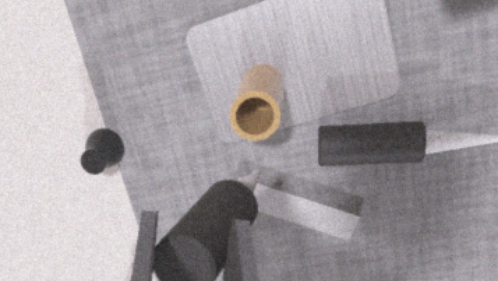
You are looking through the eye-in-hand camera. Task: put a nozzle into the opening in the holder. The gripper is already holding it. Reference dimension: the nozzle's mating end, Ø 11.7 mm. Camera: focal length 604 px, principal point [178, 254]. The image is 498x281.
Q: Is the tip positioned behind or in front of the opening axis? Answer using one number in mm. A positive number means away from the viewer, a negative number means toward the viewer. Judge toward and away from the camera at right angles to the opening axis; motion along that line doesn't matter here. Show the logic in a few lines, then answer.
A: Tip at [257, 172], opening at [254, 116]
Gap along the axis ≈ 22.7 mm
Pushed straight in, it lands at [261, 151]
Its miss has a component of 33.7 px away from the viewer
Scale that way ≈ 2.36 px/mm
Offset = 33.7 / 2.36 = 14.3 mm
Answer: 14.3

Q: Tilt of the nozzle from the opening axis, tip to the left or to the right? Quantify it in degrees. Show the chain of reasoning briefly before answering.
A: Tip at [257, 172]
50 mm back along its center line: [217, 222]
If it were straight, that would be at [246, 231]
The difference has a component of 30.0 px to the left
At about 3.17 px/mm, that's 30.0 / 3.17 = 9.5 mm
Its back end leans asin(9.5 / 50) = 11° that way, so its tip points to the right
Answer: right, 11 deg

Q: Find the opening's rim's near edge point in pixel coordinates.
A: [258, 97]

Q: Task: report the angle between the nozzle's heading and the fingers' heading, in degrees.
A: 20 deg

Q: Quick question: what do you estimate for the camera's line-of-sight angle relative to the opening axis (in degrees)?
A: 17 deg

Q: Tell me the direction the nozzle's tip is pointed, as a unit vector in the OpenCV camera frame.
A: [0.36, -0.43, 0.83]

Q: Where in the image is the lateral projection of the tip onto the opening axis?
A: [250, 134]
